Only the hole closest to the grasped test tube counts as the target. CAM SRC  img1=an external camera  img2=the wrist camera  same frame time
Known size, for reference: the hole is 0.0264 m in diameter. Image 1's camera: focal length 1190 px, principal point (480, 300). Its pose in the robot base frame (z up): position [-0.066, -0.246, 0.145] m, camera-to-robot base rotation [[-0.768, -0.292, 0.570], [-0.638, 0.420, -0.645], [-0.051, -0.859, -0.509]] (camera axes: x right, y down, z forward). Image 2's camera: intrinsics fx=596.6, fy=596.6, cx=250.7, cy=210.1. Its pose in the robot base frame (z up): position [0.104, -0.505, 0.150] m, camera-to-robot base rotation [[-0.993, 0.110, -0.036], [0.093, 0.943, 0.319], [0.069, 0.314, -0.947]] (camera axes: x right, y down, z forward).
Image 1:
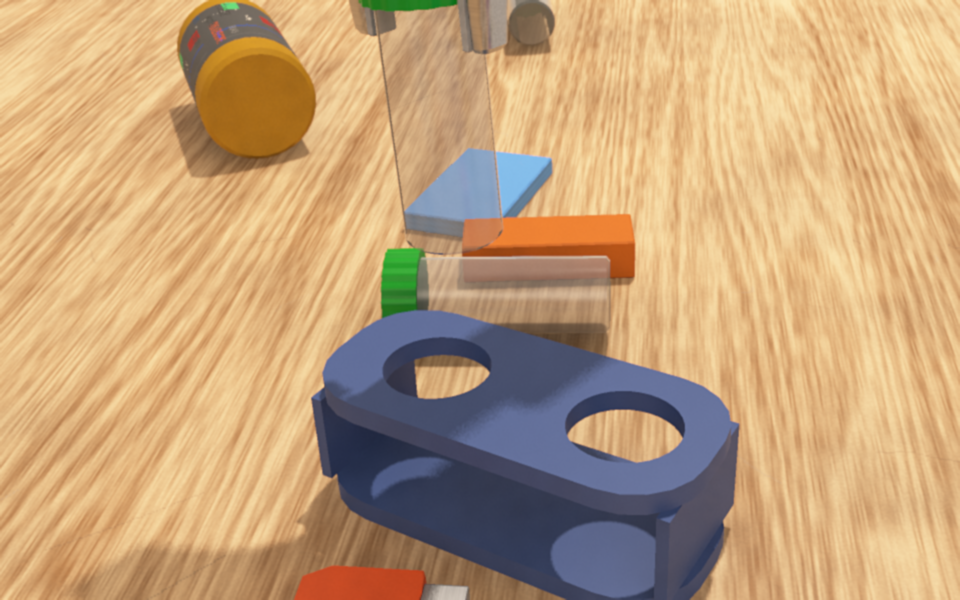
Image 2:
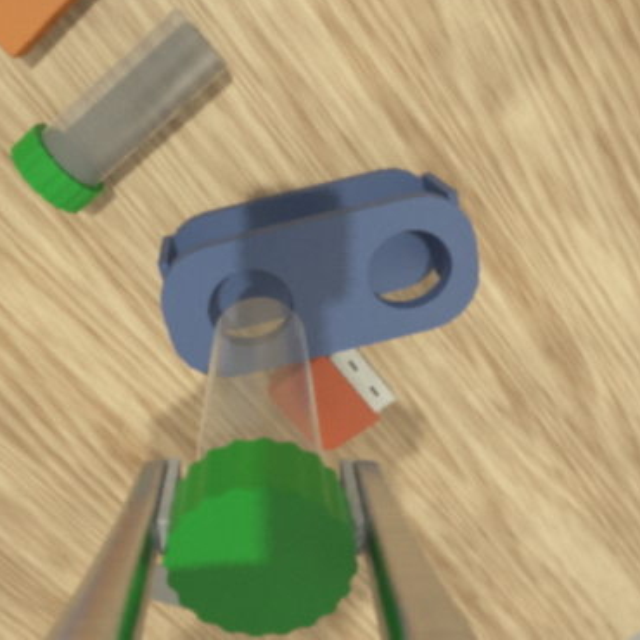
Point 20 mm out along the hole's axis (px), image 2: (256, 342)
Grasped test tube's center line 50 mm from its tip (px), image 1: (429, 21)
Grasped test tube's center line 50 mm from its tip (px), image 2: (260, 484)
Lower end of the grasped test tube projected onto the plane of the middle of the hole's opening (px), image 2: (250, 282)
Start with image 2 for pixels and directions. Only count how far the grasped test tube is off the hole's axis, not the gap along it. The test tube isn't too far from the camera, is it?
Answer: No, it isn't.
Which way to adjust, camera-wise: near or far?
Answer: Far.
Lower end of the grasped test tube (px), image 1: (454, 236)
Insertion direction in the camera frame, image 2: [-0.07, -0.31, 0.95]
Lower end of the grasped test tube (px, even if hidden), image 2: (259, 336)
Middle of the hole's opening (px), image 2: (251, 308)
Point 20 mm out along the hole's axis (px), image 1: (431, 295)
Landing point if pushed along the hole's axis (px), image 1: (462, 351)
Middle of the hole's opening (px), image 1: (436, 366)
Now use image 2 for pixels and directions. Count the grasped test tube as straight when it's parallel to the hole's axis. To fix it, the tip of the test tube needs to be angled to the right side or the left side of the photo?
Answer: It needs to be angled to the left side.
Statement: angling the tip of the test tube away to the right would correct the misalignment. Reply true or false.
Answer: false
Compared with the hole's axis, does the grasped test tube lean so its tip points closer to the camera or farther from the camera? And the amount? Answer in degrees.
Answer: Farther, 1.3 degrees
